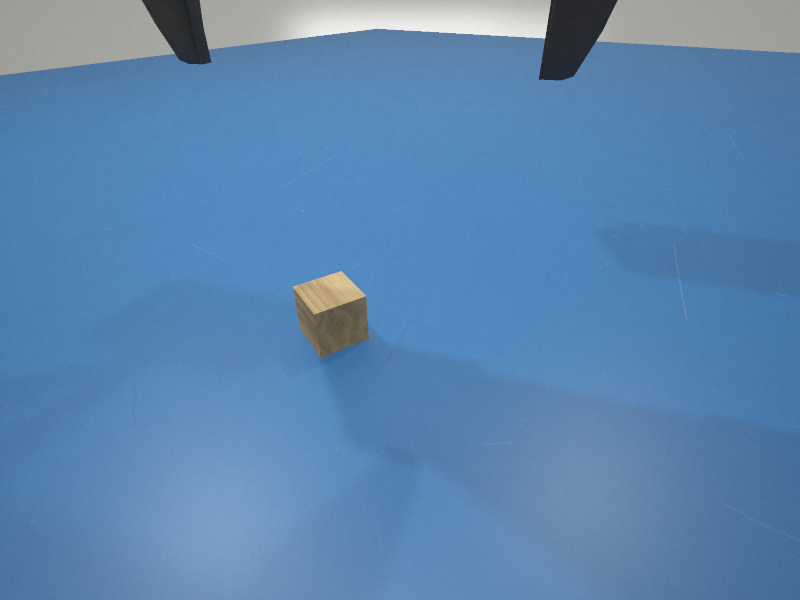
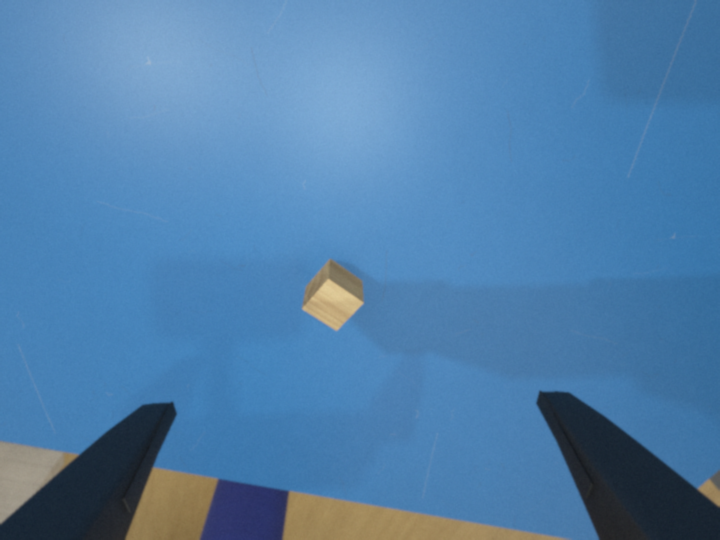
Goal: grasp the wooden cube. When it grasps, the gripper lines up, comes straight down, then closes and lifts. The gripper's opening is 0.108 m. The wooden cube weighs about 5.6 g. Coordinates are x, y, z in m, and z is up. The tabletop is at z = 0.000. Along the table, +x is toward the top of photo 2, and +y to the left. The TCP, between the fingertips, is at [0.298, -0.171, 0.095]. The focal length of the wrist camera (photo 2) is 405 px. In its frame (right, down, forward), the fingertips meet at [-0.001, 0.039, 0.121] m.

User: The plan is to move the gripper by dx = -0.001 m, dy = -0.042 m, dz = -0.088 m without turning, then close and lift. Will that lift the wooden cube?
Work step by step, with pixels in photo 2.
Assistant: Open fingertips: [329, 268] and [548, 262]
Their height above the table: 0.007 m
Way in: a finger hits the wooden cube at [328, 286].
Answer: No
